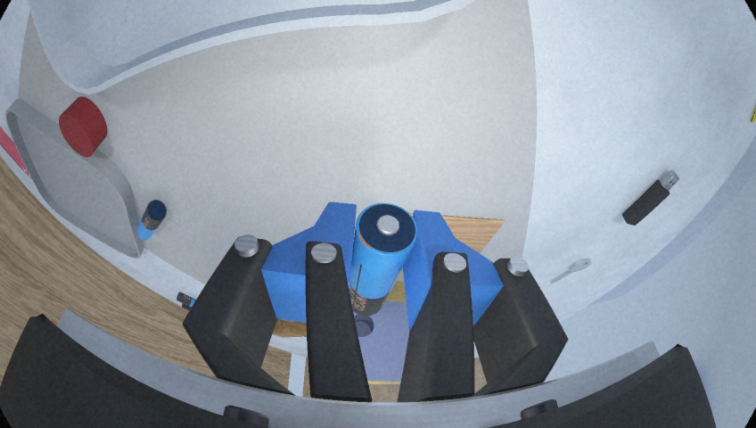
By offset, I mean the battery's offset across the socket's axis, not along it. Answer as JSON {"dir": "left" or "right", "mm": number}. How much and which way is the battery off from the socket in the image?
{"dir": "left", "mm": 3}
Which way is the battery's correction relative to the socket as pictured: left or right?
Right
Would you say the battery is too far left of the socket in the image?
Yes
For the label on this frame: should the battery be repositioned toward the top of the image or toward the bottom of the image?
Top
